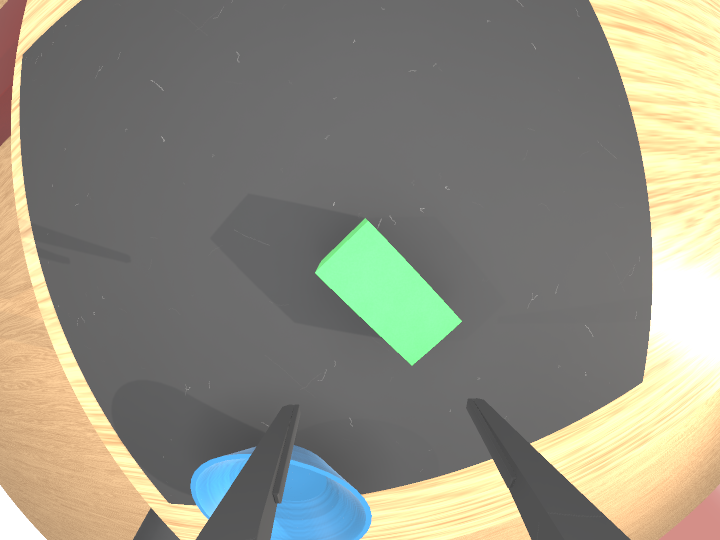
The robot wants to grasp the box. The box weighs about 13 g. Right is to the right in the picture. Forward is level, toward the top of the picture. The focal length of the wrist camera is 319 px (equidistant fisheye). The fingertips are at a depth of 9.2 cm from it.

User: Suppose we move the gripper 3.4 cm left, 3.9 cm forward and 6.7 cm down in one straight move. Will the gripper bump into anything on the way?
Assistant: Yes
